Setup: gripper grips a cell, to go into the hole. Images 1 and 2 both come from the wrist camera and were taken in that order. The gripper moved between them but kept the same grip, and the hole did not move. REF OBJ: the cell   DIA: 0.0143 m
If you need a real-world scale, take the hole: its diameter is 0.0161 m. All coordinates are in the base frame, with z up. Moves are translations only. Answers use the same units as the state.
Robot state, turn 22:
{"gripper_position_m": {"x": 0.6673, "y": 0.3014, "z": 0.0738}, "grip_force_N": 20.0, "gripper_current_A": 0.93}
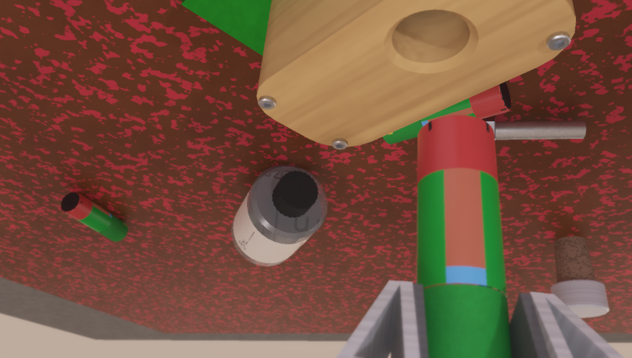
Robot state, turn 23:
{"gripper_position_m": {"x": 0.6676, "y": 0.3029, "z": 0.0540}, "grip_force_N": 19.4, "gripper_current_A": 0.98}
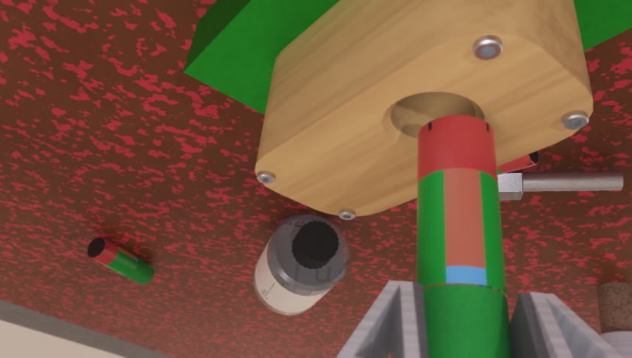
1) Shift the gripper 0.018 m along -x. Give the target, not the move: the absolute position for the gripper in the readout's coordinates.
{"x": 0.6496, "y": 0.3029, "z": 0.0540}
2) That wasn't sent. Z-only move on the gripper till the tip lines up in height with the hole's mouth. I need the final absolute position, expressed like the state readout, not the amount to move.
{"x": 0.6676, "y": 0.3029, "z": 0.0523}
